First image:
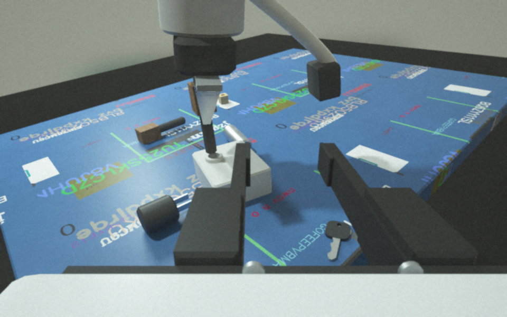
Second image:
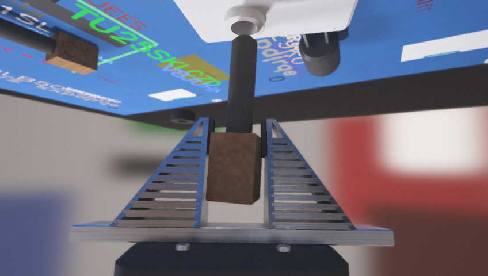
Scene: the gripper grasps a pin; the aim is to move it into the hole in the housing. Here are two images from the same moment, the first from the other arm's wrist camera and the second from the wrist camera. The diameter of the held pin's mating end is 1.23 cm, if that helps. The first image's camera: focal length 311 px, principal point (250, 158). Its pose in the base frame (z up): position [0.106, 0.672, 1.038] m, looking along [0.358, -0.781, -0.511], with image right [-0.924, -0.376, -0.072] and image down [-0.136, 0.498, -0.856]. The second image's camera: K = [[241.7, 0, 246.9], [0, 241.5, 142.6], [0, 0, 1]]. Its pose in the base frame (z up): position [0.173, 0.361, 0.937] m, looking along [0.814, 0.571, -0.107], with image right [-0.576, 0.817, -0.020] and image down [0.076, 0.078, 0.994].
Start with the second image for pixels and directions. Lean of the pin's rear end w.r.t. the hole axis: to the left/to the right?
Left

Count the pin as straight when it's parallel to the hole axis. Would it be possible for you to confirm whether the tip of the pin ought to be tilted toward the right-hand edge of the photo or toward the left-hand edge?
It ought to be tilted toward the left-hand edge.

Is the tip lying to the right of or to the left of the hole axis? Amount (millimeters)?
0.5 mm right

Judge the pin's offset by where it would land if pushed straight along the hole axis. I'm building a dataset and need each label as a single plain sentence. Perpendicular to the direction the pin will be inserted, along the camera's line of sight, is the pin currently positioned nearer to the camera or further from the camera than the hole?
It is positioned further from the camera.
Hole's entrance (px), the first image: (213, 155)
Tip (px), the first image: (211, 152)
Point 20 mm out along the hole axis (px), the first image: (211, 138)
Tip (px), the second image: (244, 39)
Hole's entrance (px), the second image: (244, 28)
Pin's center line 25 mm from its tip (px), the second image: (241, 90)
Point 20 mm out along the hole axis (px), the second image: (243, 69)
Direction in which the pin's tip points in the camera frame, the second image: [0.06, -0.99, 0.10]
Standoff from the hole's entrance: 4.3 mm
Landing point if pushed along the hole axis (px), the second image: (245, 30)
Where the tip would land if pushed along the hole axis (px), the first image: (212, 155)

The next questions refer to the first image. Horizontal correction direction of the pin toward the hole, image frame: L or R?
R

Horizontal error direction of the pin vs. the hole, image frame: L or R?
L
